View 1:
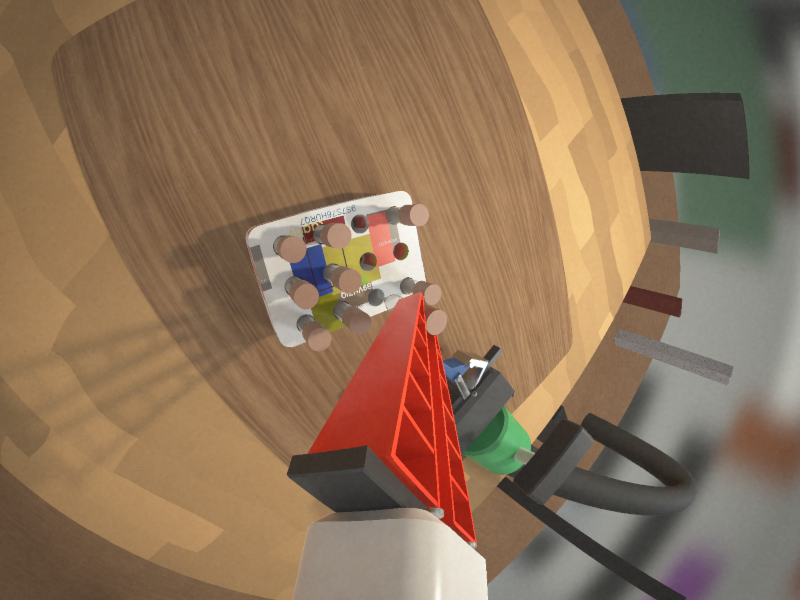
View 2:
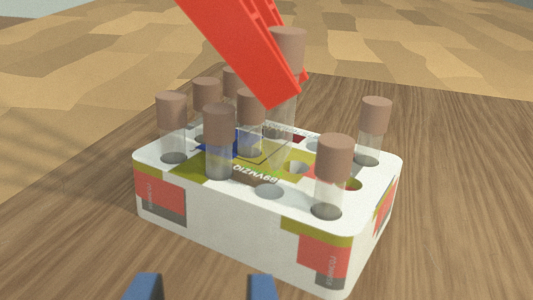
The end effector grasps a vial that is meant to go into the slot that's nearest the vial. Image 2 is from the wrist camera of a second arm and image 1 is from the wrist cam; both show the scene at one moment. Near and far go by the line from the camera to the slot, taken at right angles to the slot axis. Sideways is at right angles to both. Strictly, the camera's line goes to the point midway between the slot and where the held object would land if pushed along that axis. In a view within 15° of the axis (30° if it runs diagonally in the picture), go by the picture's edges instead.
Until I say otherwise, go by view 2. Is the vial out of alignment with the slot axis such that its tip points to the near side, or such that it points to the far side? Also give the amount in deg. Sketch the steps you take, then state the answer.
Tip at (275, 169)
50 mm back along its center line: (286, 43)
If it were straight, that would be at (284, 42)
The difference has a component of 0.2 px to the near side
At about 0.65 px/mm, that's 0.2 / 0.65 = 0.3 mm
Its rear end leans asin(0.3 / 50) = 0° that way
Answer: 0 degrees

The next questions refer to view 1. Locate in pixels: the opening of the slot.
(376, 297)

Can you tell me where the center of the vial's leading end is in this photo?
(385, 299)

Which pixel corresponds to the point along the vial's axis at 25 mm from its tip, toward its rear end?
(406, 308)

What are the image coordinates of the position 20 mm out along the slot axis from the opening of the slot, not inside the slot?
(390, 304)

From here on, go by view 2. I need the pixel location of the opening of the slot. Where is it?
(269, 191)

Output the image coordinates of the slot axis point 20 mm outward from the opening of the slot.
(272, 147)

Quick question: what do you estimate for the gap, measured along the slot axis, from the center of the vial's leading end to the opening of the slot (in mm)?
10.7

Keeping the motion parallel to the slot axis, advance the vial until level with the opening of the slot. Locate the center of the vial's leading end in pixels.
(273, 192)

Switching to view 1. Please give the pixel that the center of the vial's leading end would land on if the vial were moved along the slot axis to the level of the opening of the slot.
(378, 296)
